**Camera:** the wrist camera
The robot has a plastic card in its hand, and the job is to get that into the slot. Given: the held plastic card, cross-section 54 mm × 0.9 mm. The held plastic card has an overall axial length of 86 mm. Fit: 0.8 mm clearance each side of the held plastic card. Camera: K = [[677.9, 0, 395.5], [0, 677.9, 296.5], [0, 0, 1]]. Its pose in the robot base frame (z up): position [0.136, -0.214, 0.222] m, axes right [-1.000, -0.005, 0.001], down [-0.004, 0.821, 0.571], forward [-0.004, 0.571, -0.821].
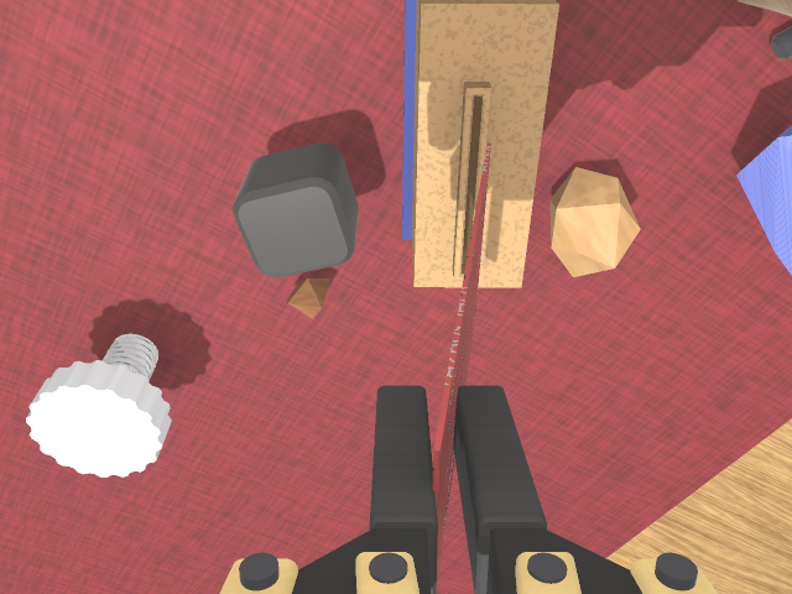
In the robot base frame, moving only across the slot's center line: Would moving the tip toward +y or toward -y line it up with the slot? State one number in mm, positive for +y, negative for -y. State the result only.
0.0
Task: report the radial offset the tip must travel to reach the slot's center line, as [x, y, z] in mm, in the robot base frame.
[0.0, 0.0, 0.0]
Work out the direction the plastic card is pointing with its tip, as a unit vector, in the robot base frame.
[-0.18, -0.11, -0.98]
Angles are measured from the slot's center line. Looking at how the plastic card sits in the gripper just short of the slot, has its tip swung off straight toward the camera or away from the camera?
Its tip has swung 3.3° toward the camera.
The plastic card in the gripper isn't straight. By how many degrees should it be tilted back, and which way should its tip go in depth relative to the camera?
3.3°, tip away from the camera
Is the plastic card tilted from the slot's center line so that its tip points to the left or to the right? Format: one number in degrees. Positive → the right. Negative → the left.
+11.8
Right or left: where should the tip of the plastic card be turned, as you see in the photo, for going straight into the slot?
left
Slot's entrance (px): [471, 193]
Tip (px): [480, 239]
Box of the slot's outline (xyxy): [461, 96, 483, 275]
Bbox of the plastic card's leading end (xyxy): [472, 147, 490, 314]
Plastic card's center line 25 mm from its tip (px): [470, 303]
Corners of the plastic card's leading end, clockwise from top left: [486, 147], [490, 148], [475, 314], [472, 313]
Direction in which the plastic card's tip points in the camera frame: [0.18, -0.64, 0.74]
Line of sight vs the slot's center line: 26.9°
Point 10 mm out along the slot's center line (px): [474, 209]
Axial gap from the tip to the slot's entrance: 25.9 mm
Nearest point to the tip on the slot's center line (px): [480, 239]
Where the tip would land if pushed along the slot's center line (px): [471, 193]
